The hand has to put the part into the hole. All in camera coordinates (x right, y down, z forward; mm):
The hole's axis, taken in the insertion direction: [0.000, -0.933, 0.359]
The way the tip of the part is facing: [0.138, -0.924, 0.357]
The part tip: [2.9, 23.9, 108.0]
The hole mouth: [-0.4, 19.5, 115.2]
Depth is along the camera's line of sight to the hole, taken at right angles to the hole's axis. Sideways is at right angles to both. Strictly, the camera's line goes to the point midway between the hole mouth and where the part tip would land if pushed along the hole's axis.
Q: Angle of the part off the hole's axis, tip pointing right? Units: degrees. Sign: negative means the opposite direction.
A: 8.0

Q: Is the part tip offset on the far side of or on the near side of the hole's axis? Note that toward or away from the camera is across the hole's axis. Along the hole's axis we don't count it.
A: near side

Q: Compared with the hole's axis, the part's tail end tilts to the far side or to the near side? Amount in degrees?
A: near side, 0.2°

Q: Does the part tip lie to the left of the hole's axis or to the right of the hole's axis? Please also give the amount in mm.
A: right, 3.4 mm
